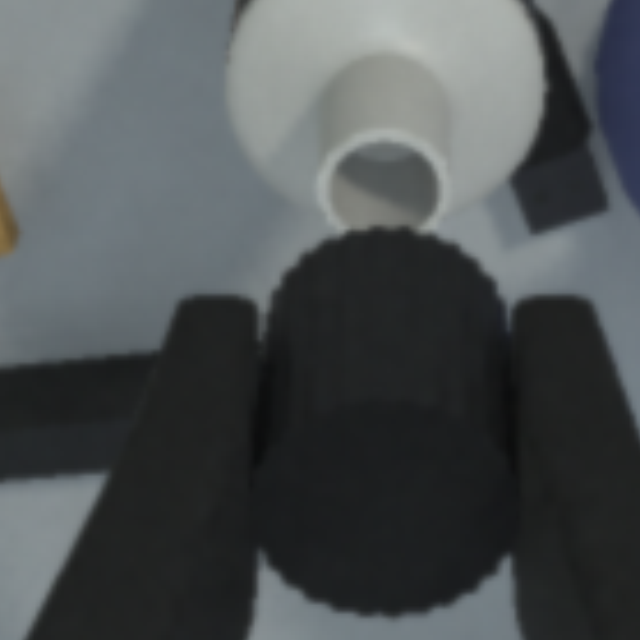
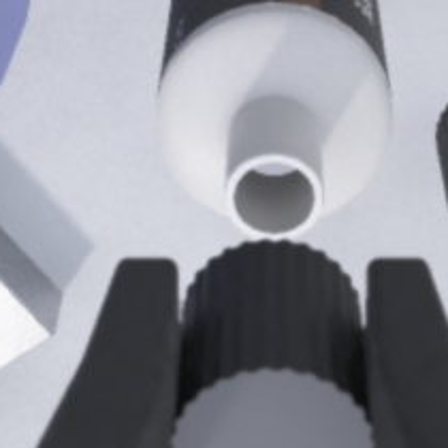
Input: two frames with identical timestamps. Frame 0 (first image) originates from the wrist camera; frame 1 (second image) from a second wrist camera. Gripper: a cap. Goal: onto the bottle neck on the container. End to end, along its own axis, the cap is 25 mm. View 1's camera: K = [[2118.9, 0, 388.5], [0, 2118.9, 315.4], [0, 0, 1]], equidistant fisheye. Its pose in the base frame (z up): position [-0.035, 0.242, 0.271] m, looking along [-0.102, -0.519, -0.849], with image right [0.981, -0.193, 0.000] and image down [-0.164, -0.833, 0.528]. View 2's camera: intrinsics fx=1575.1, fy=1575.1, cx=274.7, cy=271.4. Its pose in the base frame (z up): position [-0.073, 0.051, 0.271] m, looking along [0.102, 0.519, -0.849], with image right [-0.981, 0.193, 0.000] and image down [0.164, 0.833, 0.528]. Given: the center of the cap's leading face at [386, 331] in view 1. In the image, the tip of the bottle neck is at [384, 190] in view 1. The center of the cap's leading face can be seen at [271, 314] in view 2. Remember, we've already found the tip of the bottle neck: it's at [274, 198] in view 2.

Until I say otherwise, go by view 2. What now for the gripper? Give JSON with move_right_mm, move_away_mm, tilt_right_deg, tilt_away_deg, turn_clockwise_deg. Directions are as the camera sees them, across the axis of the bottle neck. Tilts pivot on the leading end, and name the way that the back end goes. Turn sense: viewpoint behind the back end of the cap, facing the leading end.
{"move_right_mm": 0.3, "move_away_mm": -0.7, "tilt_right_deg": 0, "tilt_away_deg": 0, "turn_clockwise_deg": 0}
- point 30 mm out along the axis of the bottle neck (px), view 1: [383, 364]
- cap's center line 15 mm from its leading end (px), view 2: [272, 392]
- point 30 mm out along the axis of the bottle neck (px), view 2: [274, 329]
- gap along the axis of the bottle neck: 0.0260 m
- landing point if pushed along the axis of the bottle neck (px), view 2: [272, 203]
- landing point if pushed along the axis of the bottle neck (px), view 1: [387, 184]
